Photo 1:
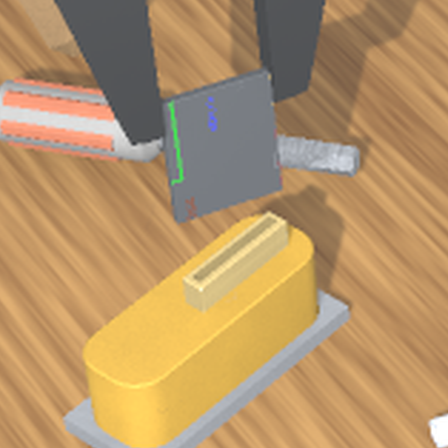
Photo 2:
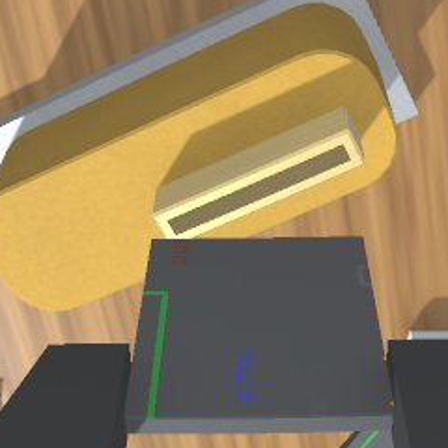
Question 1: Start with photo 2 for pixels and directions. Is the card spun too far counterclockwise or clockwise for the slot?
Clockwise
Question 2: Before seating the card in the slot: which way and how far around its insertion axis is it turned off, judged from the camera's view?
clockwise 25°
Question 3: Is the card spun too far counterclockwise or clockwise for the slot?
Clockwise
